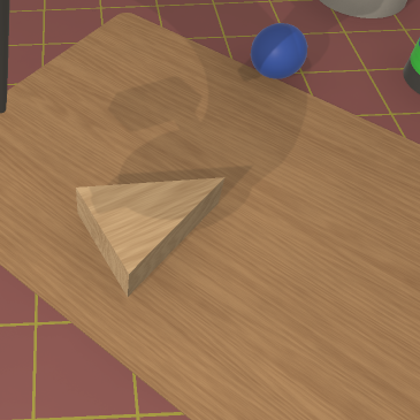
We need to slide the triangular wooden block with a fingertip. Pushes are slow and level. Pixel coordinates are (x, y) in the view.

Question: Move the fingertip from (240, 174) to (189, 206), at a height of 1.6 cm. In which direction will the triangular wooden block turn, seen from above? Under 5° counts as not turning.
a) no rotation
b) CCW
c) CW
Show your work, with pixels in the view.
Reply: In the view, it goes mostly left.
The center of mass is at (142, 223).
The push's line passes below the center of mass.
Pushing left, below the center of mass, turns it clockwise.
Answer: c
